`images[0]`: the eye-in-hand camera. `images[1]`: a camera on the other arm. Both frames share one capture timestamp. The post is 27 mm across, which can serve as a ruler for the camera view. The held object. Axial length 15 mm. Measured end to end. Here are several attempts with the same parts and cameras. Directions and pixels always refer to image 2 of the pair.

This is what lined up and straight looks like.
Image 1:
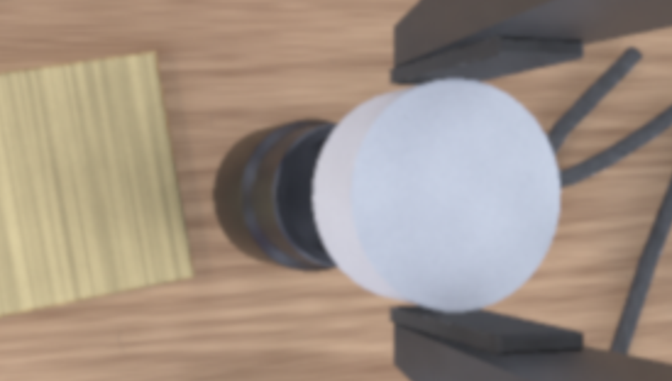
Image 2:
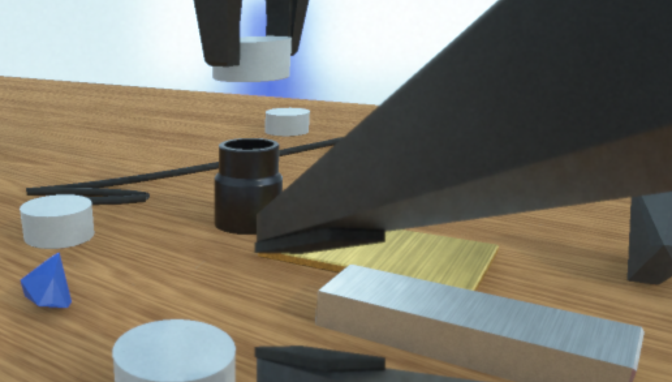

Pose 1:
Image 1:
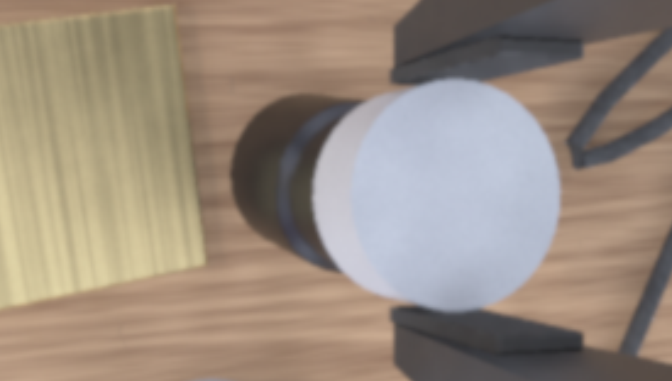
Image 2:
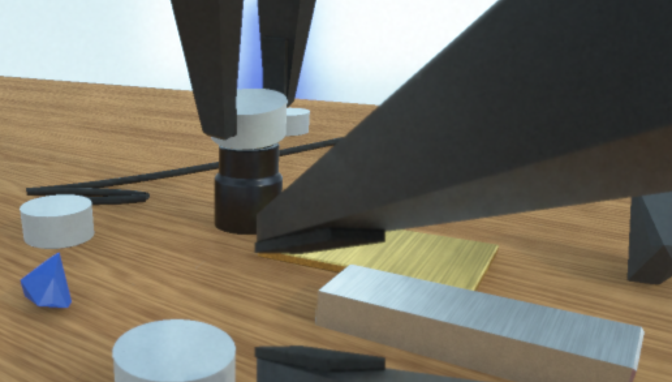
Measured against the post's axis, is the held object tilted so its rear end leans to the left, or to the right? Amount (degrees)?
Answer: Left, 1.4 deg
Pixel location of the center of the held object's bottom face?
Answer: [248, 134]
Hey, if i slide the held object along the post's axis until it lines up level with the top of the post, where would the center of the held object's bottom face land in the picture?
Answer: [247, 145]
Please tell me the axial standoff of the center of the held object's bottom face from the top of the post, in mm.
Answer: 5 mm

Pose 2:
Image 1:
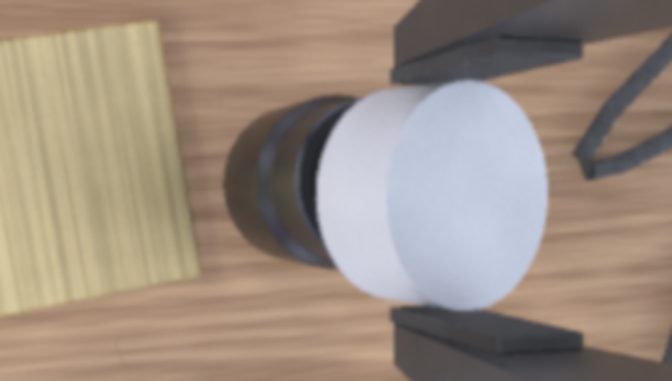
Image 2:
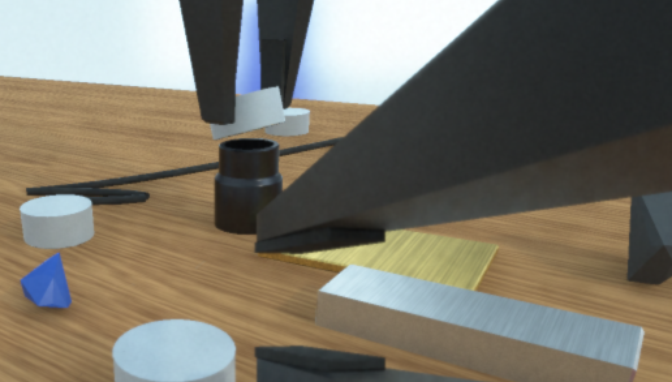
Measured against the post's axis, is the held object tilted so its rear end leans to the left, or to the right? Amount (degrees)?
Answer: Left, 13.5 deg
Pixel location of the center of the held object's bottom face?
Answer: [249, 131]
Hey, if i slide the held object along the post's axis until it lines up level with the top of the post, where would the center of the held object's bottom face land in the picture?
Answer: [248, 142]
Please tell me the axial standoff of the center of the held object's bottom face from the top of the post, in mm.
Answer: 5 mm

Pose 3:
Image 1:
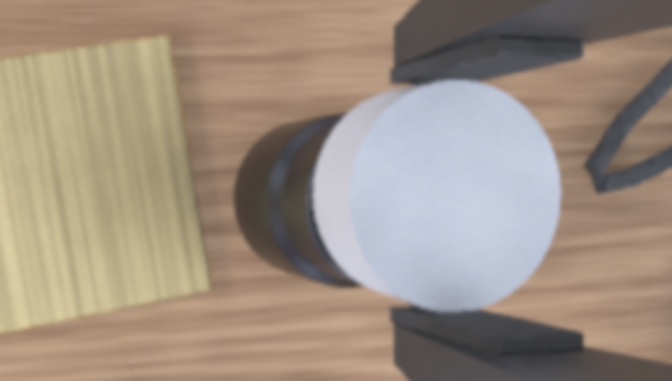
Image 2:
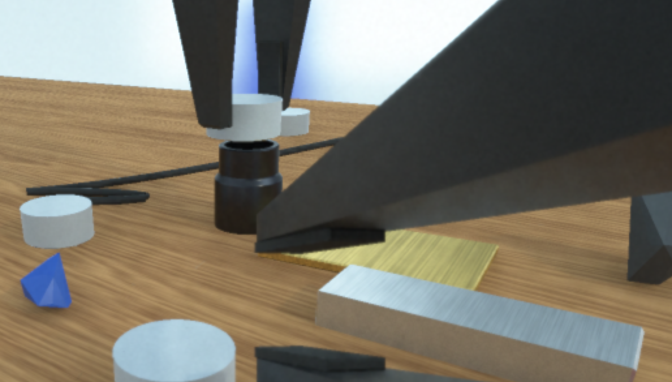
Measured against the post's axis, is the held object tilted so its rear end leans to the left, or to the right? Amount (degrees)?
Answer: Right, 1.1 deg
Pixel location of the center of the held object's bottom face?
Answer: [242, 134]
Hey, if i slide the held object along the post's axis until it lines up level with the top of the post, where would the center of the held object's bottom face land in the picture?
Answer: [242, 144]
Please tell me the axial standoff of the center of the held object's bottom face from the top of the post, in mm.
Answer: 4 mm

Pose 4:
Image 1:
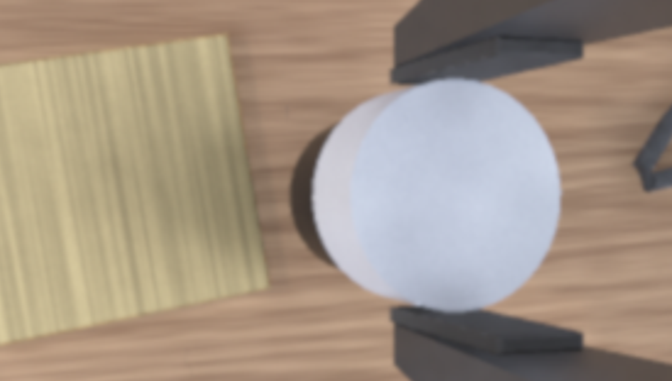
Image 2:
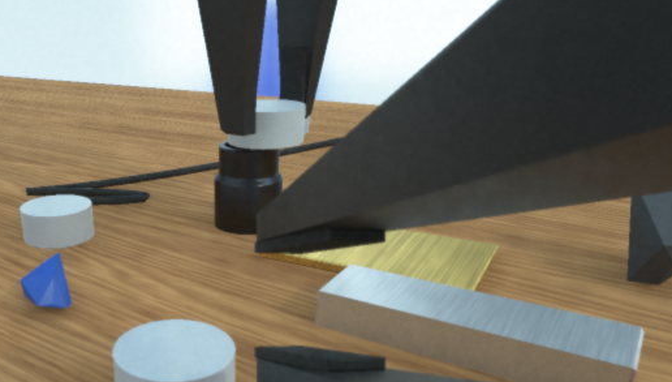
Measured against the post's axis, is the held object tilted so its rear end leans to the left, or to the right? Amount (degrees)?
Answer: 0.0 deg
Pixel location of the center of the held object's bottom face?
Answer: [265, 141]
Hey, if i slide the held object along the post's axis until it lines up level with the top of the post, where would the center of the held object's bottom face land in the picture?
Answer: [264, 146]
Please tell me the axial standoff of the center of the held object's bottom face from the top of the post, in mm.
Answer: 2 mm

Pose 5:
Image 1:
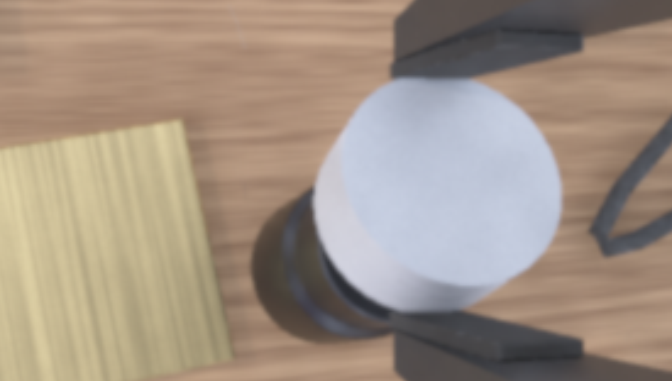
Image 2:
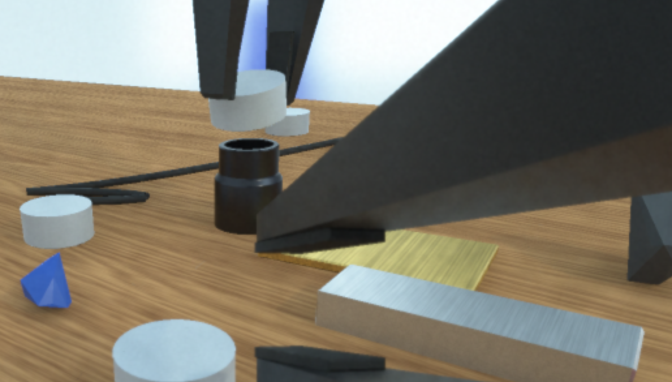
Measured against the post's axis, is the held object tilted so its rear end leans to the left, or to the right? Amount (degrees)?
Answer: Left, 5.3 deg
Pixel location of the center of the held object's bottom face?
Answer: [248, 116]
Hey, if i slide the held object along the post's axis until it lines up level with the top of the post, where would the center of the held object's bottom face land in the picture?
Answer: [247, 145]
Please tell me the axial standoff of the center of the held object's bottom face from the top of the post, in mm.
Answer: 12 mm
